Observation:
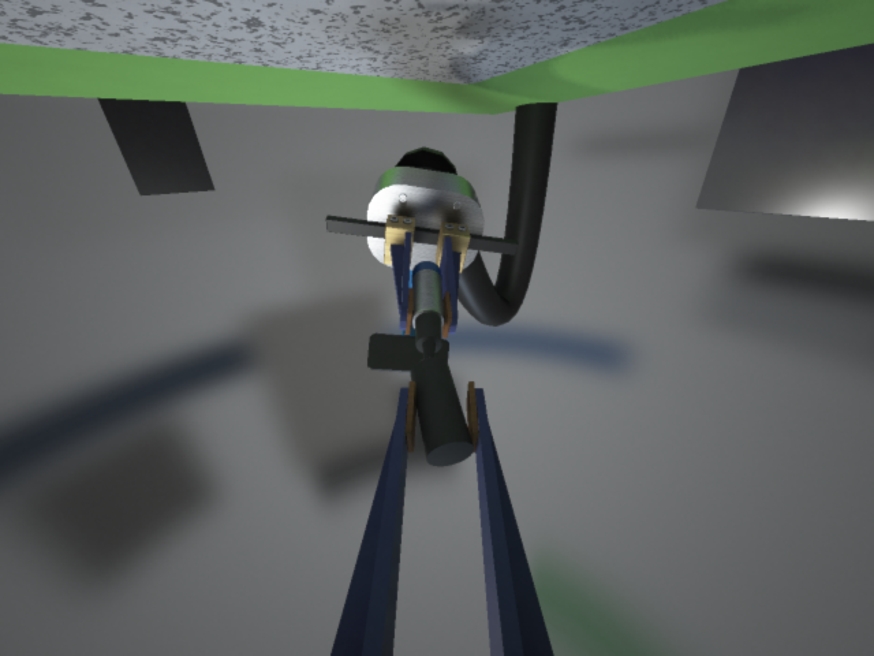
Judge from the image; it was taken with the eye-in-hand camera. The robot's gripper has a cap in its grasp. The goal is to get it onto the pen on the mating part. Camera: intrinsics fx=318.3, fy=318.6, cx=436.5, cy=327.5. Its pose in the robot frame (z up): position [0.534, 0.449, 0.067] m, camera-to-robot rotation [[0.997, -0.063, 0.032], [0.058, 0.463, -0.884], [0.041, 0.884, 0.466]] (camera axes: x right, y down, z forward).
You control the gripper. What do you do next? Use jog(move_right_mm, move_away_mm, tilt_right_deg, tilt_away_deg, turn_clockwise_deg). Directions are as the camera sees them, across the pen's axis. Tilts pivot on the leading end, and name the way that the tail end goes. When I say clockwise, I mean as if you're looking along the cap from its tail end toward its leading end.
jog(0.0, -0.1, -10, 0, 0)
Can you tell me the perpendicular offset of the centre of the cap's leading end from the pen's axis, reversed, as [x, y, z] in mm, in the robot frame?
[0.0, 0.0, -0.1]
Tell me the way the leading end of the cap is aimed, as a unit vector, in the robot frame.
[-0.14, -0.95, -0.27]
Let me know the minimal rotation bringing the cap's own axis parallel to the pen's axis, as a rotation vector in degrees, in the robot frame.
[-1, -2, 9]
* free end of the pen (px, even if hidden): (429, 362)
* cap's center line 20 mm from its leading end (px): (440, 413)
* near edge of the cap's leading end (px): (429, 357)
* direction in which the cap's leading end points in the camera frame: [-0.21, -0.67, 0.72]
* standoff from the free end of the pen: 3.9 mm
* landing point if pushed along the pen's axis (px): (429, 363)
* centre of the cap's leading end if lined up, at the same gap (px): (429, 370)
